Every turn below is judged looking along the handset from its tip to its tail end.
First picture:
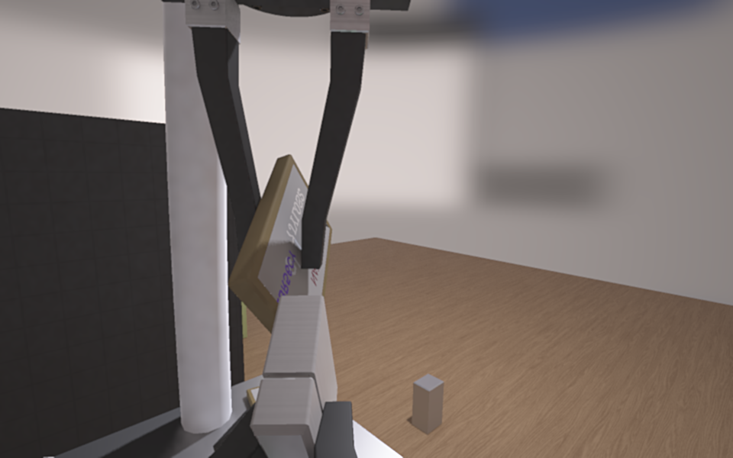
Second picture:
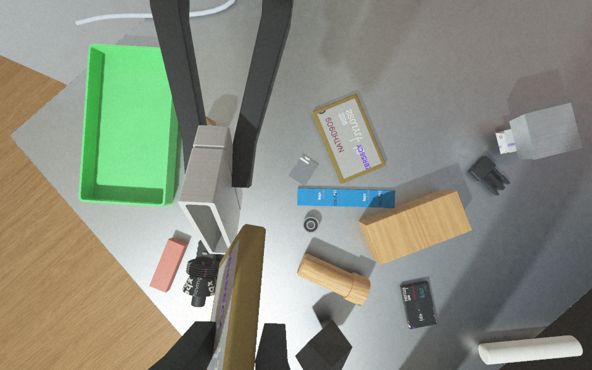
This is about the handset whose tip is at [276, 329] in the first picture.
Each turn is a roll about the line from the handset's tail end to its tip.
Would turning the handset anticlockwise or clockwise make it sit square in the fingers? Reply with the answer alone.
clockwise
